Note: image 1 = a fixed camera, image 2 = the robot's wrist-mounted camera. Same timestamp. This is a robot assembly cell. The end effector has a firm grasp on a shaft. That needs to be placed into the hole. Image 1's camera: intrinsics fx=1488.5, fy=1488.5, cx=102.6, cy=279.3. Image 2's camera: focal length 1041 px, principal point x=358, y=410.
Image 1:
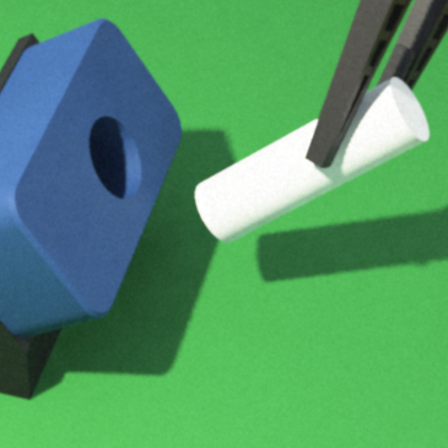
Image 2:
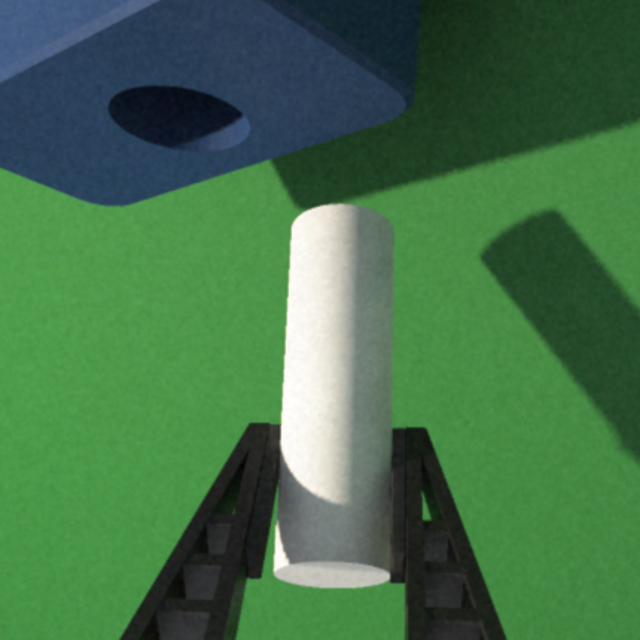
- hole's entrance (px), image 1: x=115, y=157
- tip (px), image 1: x=216, y=212
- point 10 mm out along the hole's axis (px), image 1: x=145, y=147
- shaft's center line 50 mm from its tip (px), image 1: x=366, y=132
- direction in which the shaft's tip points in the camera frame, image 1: [-0.76, 0.40, 0.51]
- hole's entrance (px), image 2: x=179, y=120
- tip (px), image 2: x=342, y=232
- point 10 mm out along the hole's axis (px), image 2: x=173, y=176
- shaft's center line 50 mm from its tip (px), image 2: x=334, y=495
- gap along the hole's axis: 10 mm
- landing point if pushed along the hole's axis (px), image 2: x=347, y=178
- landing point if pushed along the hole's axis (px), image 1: x=185, y=221
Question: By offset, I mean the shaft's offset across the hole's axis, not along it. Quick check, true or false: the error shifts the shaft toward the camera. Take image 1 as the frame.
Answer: False
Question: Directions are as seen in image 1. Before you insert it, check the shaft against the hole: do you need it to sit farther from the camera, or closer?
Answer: Closer
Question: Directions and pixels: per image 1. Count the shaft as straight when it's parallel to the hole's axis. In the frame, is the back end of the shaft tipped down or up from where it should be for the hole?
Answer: up
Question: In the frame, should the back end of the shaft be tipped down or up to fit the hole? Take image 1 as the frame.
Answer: down
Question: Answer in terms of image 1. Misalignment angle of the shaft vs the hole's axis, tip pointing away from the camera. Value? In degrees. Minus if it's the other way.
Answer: -4.7
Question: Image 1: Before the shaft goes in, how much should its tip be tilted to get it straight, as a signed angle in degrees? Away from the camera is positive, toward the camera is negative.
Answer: +4.7°
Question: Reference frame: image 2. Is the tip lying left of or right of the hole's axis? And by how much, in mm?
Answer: right, 30 mm
